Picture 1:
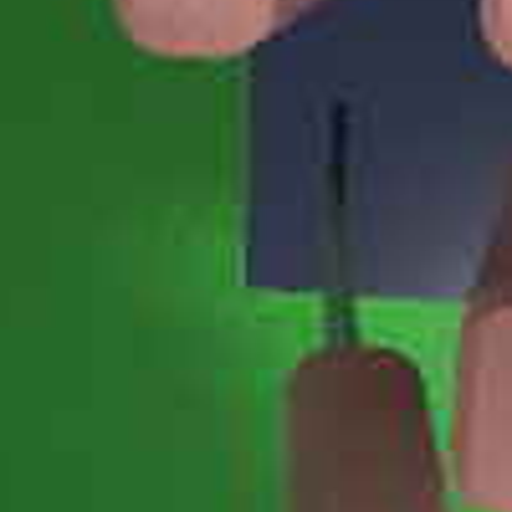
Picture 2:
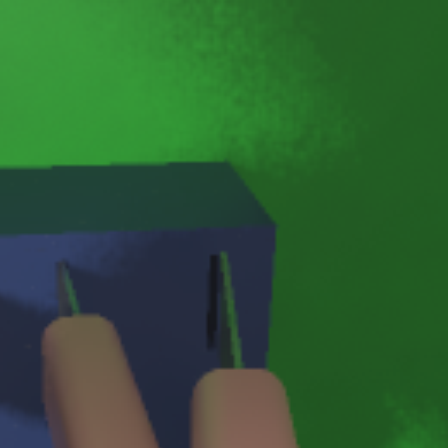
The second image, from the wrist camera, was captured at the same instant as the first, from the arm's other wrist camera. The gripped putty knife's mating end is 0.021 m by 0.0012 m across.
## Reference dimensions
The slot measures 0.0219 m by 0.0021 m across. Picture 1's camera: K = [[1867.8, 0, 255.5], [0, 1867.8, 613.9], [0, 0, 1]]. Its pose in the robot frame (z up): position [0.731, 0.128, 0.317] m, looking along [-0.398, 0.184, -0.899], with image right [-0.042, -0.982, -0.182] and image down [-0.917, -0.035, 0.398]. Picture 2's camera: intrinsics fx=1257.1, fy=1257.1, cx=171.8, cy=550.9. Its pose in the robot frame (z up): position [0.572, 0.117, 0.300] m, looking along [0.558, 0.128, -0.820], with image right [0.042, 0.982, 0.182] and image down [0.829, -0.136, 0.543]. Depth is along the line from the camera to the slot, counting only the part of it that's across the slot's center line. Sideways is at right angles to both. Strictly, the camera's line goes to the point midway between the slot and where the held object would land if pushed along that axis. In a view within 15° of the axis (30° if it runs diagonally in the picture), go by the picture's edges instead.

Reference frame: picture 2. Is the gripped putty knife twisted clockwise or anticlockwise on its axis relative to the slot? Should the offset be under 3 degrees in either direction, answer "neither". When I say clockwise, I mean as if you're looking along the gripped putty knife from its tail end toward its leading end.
neither
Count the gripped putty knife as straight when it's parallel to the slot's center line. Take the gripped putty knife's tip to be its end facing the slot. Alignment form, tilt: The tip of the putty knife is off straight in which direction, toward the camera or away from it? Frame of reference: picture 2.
The tip is off straight by 9° away from the camera.
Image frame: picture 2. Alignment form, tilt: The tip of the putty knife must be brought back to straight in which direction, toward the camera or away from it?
The tip must be brought back 9° toward the camera.
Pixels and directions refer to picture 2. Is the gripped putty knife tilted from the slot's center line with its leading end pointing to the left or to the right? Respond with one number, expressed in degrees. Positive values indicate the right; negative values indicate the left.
7
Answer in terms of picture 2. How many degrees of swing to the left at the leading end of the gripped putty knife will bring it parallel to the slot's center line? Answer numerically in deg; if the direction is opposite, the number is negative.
7
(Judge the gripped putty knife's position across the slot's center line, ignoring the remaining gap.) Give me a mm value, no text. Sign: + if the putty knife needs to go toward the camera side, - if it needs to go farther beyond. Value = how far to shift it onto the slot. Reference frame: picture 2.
-5.5
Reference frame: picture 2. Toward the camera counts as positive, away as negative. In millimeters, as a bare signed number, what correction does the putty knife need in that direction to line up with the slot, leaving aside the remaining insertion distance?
-5.5
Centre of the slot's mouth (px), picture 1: (337, 179)
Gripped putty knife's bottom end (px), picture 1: (329, 237)
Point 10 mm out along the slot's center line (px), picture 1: (327, 193)
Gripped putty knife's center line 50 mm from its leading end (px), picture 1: (344, 367)
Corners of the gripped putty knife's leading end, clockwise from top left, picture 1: (328, 173), (332, 173), (330, 299), (326, 299)
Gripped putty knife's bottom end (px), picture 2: (221, 295)
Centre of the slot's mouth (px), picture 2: (212, 303)
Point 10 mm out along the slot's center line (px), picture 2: (222, 321)
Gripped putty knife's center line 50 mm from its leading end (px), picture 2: (231, 382)
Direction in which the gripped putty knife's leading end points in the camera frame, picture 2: [0.00, -0.48, 0.88]
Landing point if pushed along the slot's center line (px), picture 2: (211, 276)
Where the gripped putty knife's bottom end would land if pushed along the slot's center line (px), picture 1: (340, 221)
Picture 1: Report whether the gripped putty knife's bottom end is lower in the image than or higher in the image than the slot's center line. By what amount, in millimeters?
Lower, 6.0 mm
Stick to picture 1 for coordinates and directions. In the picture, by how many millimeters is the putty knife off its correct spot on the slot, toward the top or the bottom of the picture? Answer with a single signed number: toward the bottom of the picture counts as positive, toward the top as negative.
+6.0 mm
